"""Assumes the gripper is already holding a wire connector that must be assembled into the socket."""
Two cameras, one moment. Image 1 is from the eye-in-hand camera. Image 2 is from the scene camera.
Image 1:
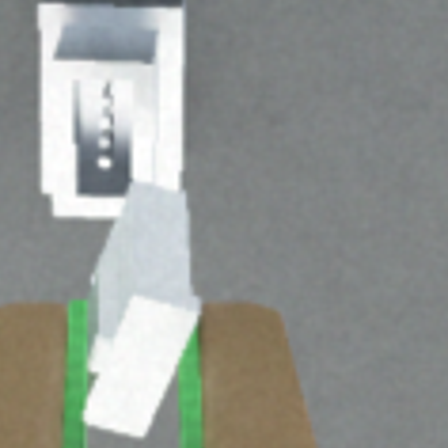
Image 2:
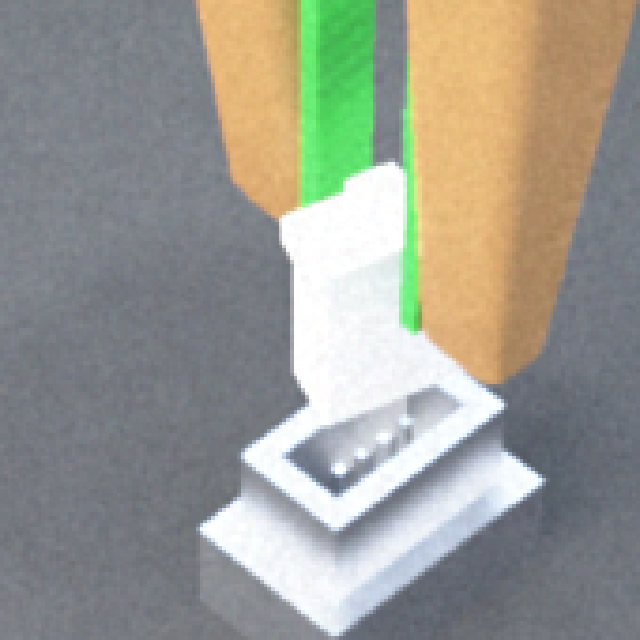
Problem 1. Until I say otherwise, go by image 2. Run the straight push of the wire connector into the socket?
Not yet. Swing the wire connector's rear end 7° further from the camera, pivoting on its tip. Twist it 19° anticlockwise, as seen from its rear end. Shift the wire connector 1.0 mm to the left and 4.8 mm further from the camera. Then slide it straight in.

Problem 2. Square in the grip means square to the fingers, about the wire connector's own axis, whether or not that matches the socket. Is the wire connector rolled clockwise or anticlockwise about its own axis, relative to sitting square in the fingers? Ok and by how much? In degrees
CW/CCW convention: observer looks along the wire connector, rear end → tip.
19° clockwise

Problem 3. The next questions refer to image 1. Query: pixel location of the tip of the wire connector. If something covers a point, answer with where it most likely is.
(137, 235)

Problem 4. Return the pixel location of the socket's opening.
(102, 140)

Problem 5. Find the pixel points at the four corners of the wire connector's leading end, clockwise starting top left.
(133, 175), (186, 190), (141, 292), (91, 278)

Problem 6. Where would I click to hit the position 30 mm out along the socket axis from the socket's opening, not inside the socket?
(59, 334)

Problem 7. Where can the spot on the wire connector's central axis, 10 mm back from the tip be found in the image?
(138, 312)

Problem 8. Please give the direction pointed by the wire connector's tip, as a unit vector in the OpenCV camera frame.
[0.00, -0.49, 0.87]

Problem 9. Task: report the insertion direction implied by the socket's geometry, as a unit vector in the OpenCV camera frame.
[0.09, -0.41, 0.91]

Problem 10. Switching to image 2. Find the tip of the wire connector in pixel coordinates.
(391, 370)

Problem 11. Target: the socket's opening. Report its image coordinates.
(373, 430)

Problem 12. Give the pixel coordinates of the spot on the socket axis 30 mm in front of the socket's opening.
(382, 101)

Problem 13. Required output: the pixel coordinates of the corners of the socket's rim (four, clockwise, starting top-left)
(279, 455), (408, 362), (466, 404), (336, 500)

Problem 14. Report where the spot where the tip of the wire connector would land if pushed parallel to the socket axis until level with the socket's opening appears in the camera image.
(387, 486)

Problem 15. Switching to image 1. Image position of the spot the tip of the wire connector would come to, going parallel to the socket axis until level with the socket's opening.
(148, 170)

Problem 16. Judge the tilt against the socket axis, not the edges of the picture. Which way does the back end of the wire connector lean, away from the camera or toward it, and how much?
Away from the camera, 4 degrees.

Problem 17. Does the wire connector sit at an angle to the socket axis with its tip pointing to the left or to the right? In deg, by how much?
6° left

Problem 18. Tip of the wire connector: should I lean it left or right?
Right.
